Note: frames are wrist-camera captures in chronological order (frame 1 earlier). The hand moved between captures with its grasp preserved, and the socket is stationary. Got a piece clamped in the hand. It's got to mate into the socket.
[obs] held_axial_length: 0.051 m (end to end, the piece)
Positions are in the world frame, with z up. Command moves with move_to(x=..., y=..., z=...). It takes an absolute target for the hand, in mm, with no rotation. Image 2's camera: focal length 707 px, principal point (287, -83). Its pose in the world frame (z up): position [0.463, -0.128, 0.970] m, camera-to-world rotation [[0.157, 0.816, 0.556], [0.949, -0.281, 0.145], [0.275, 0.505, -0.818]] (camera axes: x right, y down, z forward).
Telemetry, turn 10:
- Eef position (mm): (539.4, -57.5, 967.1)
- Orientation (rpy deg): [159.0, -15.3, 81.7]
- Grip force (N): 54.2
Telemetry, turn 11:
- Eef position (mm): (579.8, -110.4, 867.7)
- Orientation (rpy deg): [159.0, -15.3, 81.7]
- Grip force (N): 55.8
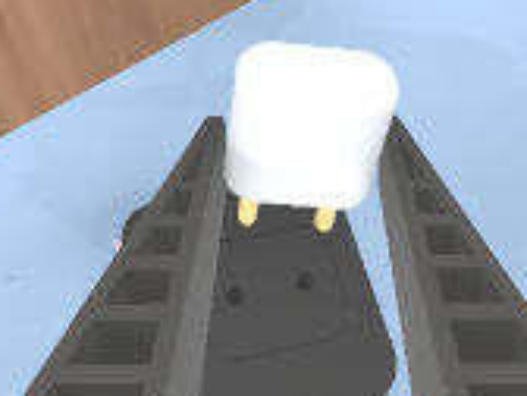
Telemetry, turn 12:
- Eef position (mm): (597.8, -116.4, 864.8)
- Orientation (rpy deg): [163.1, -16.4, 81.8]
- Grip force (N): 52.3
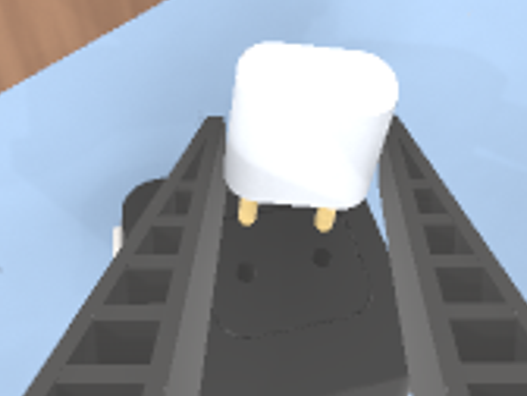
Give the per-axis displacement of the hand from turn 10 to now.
(58.4, -58.9, -102.3)
